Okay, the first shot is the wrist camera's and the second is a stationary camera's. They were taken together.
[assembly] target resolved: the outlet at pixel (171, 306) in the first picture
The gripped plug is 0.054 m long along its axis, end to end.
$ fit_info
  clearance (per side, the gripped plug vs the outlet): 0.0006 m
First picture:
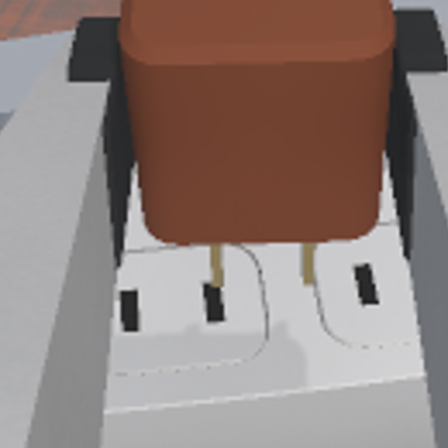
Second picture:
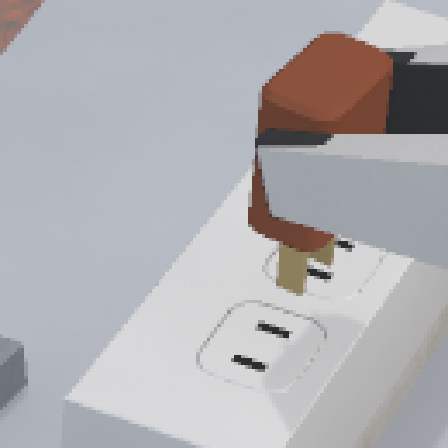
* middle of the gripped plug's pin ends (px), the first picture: (262, 270)
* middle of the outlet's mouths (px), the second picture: (261, 346)
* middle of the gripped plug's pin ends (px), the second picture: (304, 275)
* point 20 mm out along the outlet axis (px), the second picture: (269, 273)
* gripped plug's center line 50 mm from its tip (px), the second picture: (327, 86)
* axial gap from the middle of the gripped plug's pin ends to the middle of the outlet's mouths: 1.1 cm
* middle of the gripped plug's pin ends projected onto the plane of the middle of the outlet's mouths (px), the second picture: (299, 316)
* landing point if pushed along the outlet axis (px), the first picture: (263, 313)
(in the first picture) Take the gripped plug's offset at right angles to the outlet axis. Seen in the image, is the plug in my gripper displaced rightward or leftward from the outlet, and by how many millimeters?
Rightward, 14 mm
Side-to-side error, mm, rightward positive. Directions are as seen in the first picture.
14 mm
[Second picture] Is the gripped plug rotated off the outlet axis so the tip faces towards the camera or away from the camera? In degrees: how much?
0°
